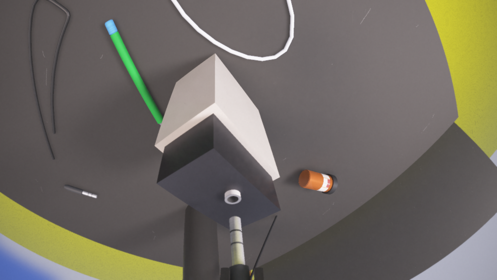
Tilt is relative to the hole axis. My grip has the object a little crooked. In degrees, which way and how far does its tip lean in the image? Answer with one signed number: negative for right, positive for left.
-1.7°
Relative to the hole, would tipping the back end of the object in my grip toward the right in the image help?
Yes
